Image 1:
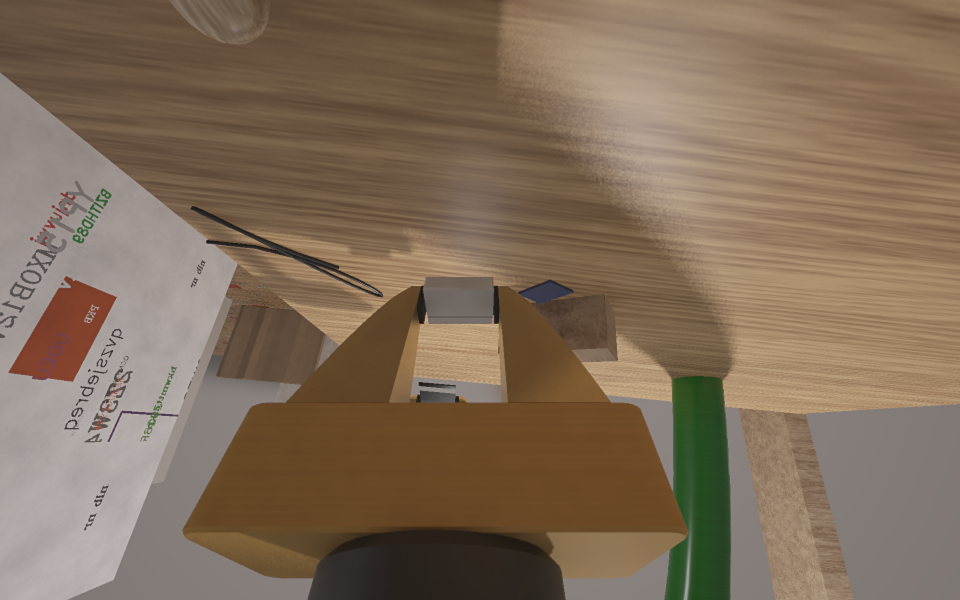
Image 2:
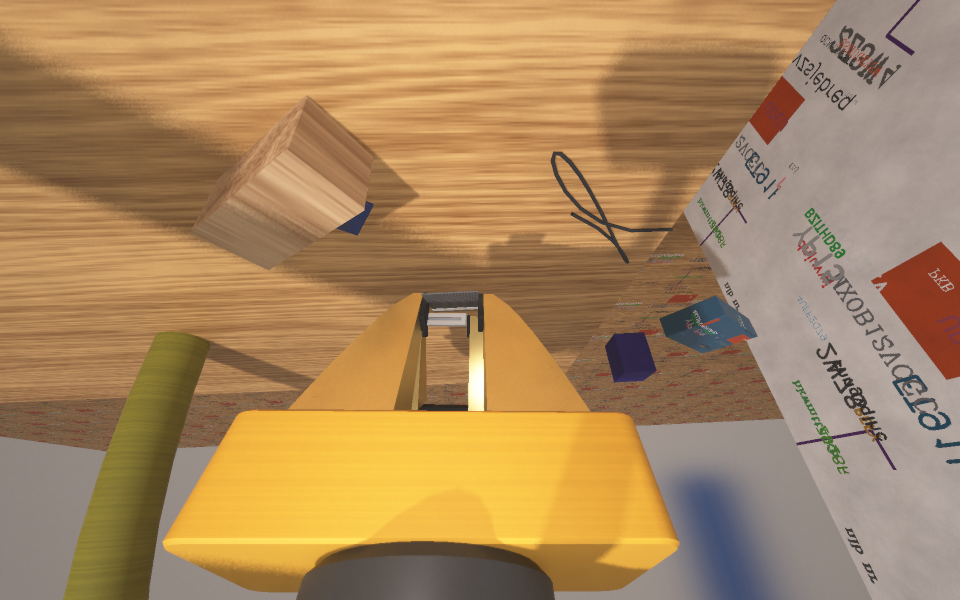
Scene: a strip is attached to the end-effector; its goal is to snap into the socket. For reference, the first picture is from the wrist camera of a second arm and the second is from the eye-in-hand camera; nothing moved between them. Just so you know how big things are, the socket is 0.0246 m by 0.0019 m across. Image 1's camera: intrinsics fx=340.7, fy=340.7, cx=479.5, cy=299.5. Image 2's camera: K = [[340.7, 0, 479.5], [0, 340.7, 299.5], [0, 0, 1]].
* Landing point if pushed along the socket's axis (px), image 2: [468, 318]
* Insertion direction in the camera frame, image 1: [0.00, -0.71, -0.70]
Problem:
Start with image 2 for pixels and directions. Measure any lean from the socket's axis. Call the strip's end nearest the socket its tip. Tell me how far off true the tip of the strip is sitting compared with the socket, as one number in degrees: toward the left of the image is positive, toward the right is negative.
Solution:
4°
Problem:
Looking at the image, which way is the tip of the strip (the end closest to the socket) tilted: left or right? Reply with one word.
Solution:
left
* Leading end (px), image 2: [456, 310]
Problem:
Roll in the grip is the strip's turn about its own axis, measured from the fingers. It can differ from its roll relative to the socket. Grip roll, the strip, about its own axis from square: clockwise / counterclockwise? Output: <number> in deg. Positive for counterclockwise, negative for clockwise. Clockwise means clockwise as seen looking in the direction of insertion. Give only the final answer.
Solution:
3
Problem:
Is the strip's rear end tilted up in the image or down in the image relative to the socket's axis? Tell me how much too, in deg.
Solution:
4° up
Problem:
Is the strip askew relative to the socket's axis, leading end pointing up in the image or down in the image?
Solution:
Down
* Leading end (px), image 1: [437, 384]
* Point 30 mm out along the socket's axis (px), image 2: [436, 315]
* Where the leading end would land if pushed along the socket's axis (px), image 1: [426, 317]
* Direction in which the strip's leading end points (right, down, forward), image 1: [0.07, -0.66, -0.75]
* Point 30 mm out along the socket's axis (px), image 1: [463, 353]
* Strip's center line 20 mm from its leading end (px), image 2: [453, 303]
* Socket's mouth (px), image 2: [444, 318]
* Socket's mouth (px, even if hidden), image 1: [460, 317]
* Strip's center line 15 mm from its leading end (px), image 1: [437, 394]
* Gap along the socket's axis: 63 mm
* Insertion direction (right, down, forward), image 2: [0.07, 0.12, 0.99]
